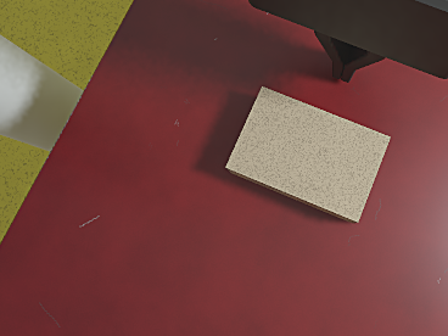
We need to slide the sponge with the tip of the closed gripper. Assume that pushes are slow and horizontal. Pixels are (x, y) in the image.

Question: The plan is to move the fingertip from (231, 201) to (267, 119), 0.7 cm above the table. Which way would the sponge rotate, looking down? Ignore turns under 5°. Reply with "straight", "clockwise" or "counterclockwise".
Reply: clockwise
